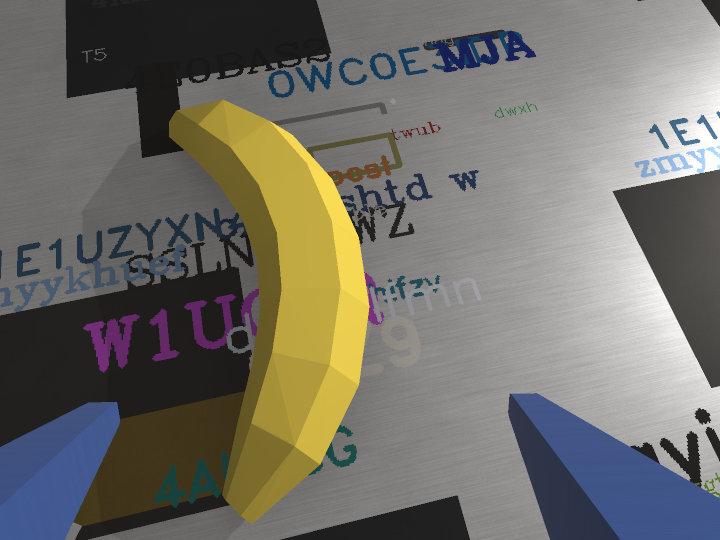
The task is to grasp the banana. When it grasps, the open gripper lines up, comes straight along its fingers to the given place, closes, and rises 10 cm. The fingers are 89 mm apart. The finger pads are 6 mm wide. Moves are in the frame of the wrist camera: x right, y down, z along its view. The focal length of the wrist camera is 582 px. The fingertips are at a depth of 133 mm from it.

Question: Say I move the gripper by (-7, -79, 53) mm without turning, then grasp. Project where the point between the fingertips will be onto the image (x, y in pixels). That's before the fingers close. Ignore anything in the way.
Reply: (305, 120)

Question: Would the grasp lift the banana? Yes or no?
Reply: No
